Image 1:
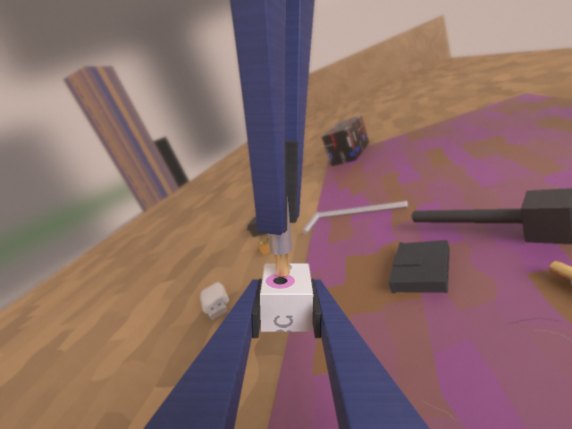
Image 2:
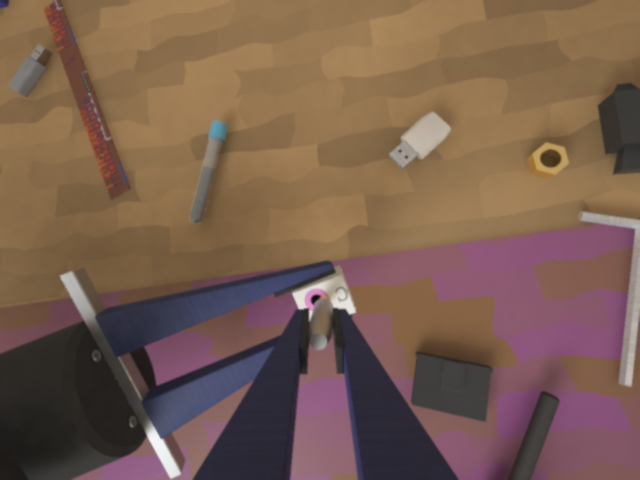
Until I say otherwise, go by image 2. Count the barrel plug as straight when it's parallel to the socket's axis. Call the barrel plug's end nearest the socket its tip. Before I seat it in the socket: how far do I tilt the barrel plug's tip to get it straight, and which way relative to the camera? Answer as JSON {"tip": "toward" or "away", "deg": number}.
{"tip": "toward", "deg": 4}
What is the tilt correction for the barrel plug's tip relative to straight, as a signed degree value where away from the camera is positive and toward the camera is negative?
-4°
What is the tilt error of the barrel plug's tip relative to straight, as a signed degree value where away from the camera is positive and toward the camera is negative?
+4°
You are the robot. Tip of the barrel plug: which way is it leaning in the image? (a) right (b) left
a
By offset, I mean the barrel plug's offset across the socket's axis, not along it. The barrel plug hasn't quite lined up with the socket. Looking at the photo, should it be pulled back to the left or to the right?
It should be pulled back to the left.
